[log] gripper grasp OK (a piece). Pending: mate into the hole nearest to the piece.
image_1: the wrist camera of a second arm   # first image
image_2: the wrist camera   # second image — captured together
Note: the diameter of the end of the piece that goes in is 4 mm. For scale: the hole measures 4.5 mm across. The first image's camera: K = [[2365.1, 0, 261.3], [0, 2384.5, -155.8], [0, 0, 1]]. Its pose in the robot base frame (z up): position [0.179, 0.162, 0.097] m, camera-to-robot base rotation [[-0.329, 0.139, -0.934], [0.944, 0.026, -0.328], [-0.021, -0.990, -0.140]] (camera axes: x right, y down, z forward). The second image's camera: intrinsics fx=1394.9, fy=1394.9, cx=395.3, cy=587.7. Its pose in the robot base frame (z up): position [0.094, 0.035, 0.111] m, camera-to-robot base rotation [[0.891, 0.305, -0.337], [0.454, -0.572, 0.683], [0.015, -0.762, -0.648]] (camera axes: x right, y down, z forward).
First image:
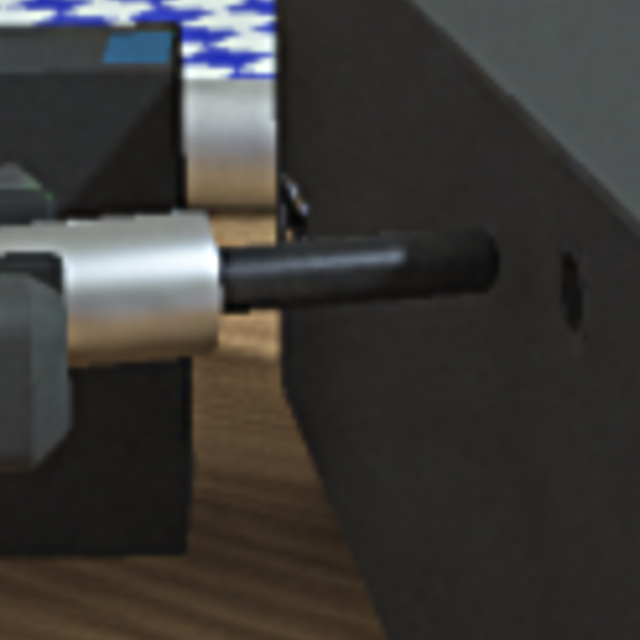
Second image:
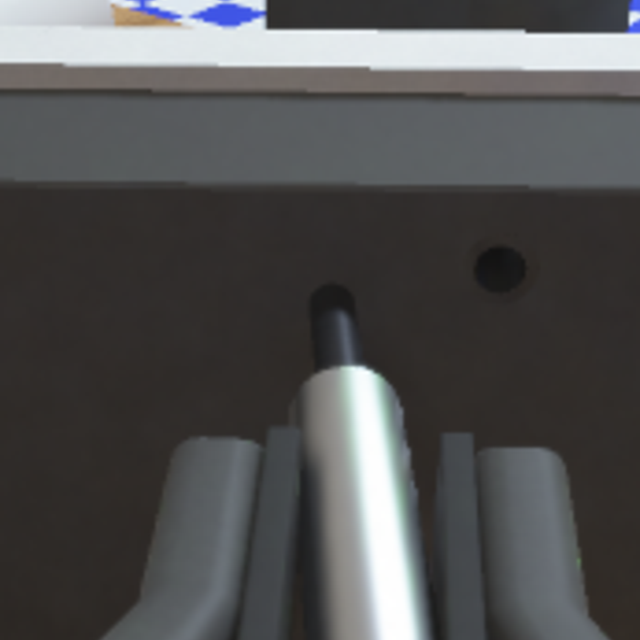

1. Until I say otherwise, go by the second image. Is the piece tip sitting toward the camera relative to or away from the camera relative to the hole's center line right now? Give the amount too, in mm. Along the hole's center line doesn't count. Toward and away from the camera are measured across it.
Away, 2 mm
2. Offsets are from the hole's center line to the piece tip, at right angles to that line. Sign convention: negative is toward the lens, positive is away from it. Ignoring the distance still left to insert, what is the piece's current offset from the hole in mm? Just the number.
2
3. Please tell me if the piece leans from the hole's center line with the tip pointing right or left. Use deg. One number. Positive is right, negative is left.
-5
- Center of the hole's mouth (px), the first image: (572, 292)
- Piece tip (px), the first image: (491, 259)
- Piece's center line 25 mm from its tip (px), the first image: (89, 292)
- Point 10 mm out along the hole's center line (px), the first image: (395, 304)
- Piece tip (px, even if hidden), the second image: (331, 301)
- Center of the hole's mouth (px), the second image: (500, 269)
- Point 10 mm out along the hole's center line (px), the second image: (508, 329)
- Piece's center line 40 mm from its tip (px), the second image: (368, 601)
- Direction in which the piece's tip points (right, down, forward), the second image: [-0.09, -0.64, 0.77]
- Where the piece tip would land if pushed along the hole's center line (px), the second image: (331, 295)
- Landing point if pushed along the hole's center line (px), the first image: (508, 257)
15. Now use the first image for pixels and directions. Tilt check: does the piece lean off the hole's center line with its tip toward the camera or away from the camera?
Away
